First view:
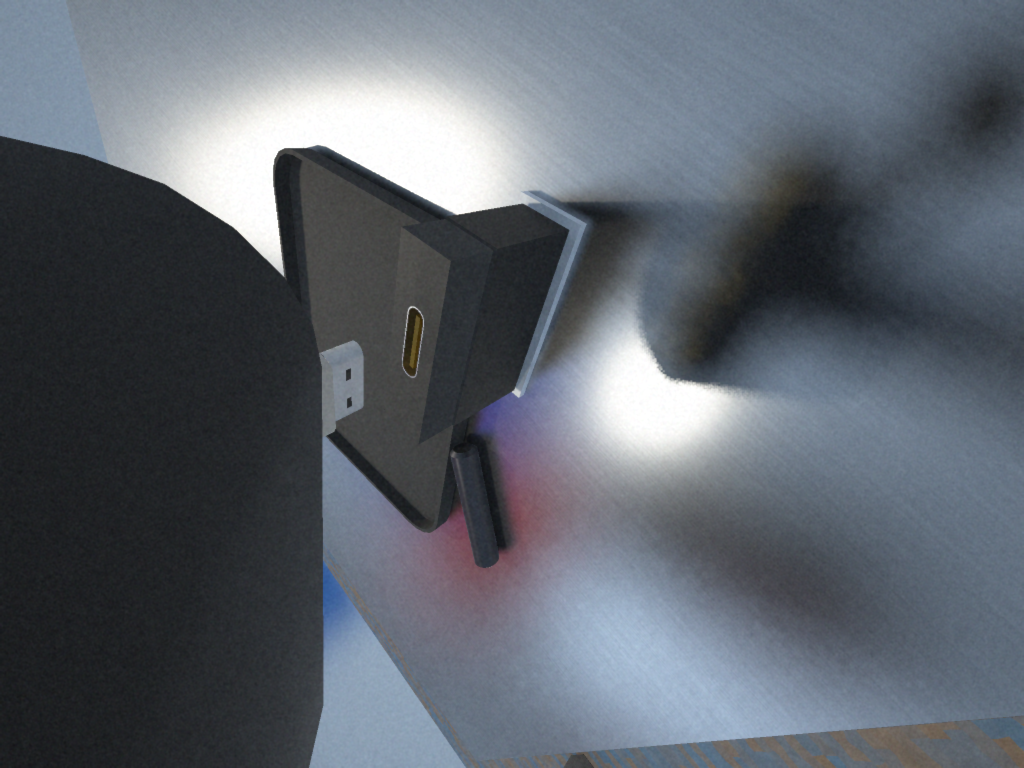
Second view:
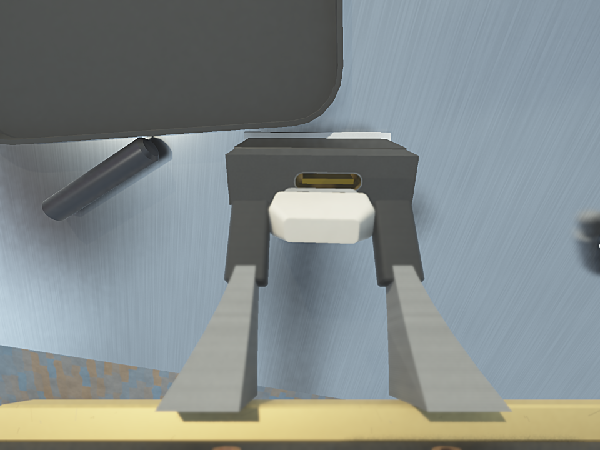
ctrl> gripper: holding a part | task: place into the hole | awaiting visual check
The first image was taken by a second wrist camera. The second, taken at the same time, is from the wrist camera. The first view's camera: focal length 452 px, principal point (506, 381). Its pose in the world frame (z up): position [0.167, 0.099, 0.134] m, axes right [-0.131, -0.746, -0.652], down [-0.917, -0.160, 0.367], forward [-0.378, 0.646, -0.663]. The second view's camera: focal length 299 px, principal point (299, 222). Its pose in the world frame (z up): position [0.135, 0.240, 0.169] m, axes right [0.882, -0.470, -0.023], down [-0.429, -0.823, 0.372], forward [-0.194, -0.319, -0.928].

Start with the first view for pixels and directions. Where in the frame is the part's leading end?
(357, 375)
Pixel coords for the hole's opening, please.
(412, 343)
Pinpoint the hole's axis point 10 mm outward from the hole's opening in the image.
(385, 354)
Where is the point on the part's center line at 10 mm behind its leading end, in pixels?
(325, 390)
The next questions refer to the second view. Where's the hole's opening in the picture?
(328, 182)
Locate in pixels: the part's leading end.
(320, 197)
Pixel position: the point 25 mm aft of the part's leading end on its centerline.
(321, 227)
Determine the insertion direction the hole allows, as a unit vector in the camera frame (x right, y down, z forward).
[0.02, -0.37, 0.93]
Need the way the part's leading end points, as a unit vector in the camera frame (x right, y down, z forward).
[0.06, -0.37, 0.93]
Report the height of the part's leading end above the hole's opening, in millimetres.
19.3 mm
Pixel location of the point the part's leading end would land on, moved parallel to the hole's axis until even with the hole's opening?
(318, 182)
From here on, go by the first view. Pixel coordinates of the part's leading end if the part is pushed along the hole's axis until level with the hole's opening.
(411, 353)
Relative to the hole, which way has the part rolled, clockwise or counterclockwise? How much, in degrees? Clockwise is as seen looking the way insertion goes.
0°
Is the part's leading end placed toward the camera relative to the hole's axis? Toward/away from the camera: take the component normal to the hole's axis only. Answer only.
No
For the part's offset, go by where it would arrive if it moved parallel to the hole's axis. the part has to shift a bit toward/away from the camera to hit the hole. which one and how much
toward, 2.6 mm
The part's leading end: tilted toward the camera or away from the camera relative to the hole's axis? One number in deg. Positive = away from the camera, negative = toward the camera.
-2
